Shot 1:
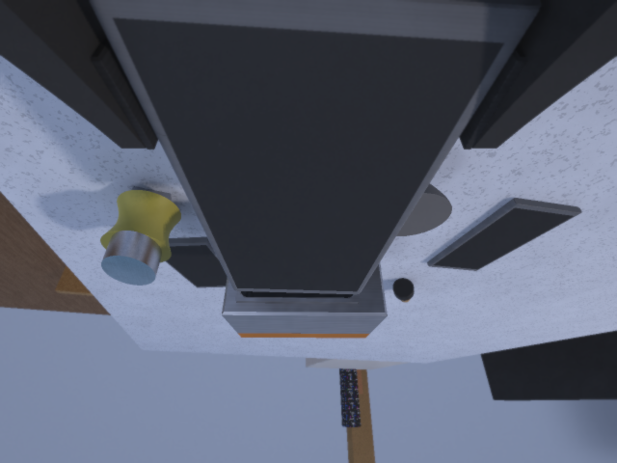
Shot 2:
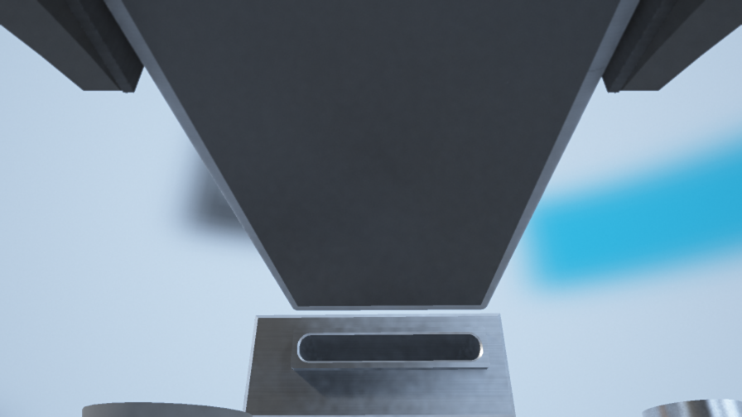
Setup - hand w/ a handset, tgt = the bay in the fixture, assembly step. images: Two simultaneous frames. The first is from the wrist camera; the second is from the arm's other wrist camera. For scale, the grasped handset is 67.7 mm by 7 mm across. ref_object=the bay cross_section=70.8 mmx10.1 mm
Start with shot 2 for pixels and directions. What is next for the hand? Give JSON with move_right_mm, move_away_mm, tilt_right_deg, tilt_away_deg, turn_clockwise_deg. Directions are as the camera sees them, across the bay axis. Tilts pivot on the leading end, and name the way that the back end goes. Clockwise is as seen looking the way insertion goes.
{"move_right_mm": 0.8, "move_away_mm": -8.5, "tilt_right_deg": 2, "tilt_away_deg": 0, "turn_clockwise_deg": -1}
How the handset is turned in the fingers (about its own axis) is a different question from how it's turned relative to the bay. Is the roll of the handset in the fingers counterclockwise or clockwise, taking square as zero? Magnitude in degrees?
1° clockwise
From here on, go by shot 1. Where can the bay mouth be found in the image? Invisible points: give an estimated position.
(297, 289)
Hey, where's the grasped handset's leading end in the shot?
(297, 286)
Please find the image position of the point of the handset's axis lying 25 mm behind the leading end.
(298, 267)
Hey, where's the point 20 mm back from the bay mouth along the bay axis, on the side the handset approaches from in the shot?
(297, 277)
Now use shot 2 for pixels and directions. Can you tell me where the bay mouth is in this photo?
(389, 347)
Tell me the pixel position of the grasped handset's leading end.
(388, 300)
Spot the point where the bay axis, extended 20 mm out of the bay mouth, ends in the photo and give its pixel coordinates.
(390, 332)
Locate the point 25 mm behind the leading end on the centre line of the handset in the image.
(386, 271)
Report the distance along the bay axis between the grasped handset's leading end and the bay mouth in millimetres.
29 mm
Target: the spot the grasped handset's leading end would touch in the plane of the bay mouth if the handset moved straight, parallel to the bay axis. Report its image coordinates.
(388, 325)
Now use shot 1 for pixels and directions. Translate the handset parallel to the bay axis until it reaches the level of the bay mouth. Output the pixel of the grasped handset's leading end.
(298, 302)
